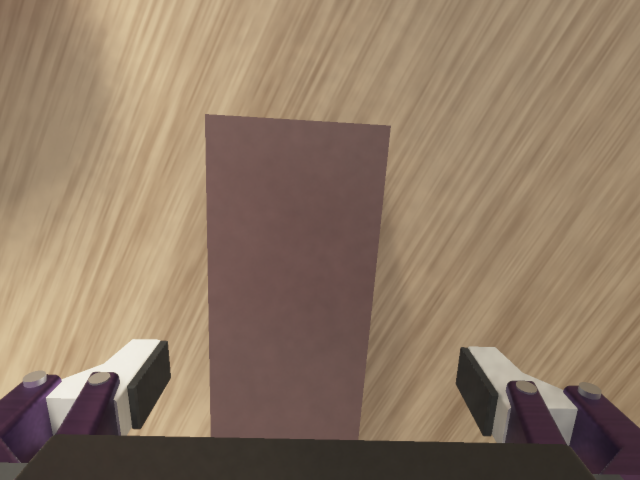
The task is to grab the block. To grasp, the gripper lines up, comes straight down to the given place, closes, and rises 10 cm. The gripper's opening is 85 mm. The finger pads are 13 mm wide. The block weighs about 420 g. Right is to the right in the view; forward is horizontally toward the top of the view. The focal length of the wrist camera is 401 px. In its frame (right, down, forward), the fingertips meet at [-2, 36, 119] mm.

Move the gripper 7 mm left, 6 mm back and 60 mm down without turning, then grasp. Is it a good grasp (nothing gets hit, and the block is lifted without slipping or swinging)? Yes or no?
Yes
